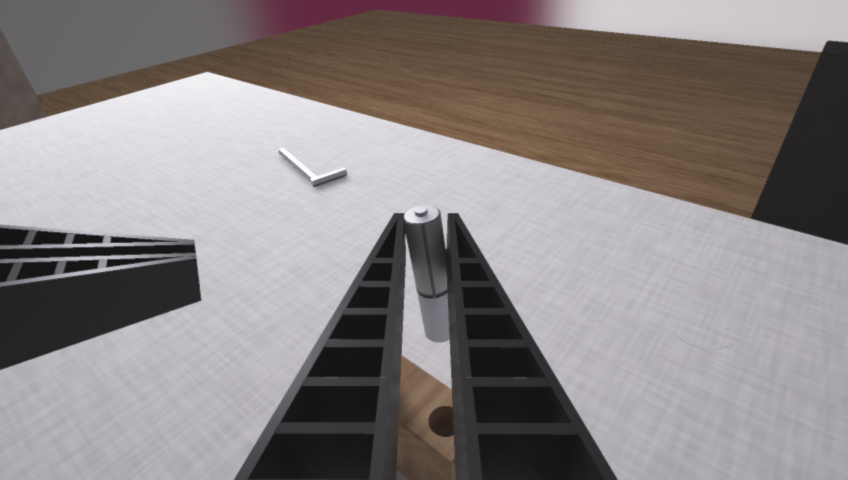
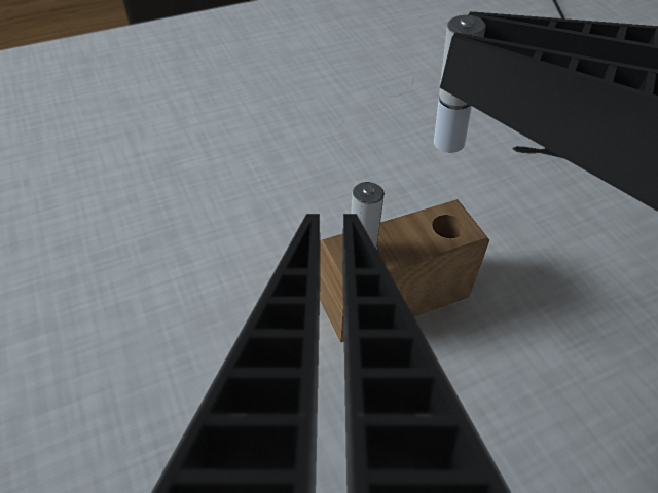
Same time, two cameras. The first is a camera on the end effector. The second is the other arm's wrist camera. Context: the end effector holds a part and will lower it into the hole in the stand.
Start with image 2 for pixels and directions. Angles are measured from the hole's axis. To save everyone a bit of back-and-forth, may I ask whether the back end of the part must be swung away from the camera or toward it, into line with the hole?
Away

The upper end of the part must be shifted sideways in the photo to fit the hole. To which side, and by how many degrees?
Right, 3.5°

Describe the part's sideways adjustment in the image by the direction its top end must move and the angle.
Right, 3.5°

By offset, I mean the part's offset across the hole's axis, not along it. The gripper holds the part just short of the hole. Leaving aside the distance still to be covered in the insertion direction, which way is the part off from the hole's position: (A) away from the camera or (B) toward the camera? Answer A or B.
A

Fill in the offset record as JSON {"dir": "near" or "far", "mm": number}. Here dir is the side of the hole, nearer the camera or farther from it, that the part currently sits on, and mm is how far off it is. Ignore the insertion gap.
{"dir": "far", "mm": 1}

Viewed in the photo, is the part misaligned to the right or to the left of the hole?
Left

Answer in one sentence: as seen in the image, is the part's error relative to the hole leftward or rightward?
Its error is leftward.
